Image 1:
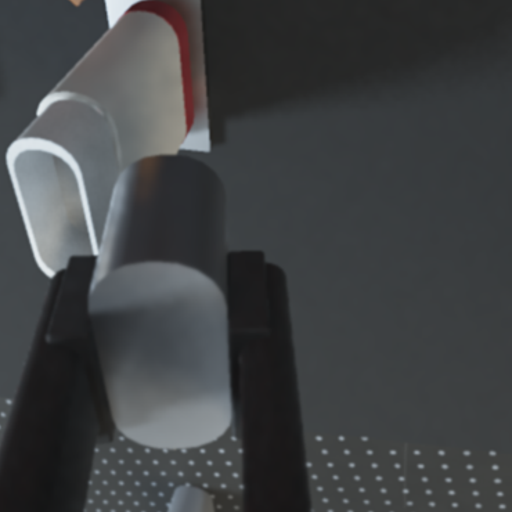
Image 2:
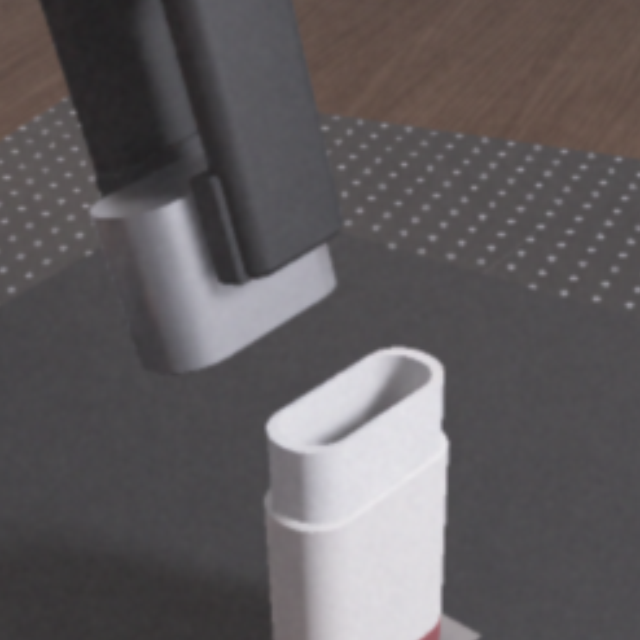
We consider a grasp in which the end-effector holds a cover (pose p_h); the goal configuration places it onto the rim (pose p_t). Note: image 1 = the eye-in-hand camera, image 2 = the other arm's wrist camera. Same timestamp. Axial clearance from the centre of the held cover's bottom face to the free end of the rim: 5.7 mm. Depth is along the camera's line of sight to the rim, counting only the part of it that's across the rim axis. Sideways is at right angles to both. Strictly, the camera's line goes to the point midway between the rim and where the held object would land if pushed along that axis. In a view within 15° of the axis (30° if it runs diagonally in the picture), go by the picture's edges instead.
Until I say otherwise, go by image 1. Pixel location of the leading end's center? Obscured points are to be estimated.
(176, 251)
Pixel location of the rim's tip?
(57, 219)
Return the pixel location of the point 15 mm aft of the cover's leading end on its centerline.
(171, 307)
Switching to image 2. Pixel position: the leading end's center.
(240, 322)
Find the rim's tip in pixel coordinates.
(357, 398)
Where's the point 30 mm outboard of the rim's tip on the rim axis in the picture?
(355, 239)
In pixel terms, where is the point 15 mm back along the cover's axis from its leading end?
(218, 243)
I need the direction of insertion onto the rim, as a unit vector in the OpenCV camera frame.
[0.04, 0.75, 0.66]
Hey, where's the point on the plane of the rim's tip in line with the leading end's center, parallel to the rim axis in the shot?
(242, 349)
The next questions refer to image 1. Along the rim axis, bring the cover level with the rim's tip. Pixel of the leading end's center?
(185, 232)
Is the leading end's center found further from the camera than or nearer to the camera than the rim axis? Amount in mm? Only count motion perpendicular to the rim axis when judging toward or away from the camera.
15 mm nearer
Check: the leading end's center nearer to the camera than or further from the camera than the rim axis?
Nearer
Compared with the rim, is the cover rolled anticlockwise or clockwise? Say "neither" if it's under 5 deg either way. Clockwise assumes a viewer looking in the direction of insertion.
neither
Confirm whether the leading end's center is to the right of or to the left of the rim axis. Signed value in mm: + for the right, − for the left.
23
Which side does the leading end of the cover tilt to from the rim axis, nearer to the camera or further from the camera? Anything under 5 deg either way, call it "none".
Further
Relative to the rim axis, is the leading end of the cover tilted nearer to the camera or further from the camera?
Further
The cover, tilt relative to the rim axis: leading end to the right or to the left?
Left
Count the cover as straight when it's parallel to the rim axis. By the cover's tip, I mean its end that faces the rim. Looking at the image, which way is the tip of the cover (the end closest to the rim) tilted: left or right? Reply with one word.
left
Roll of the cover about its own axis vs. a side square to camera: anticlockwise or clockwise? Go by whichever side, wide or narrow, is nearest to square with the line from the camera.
Anticlockwise
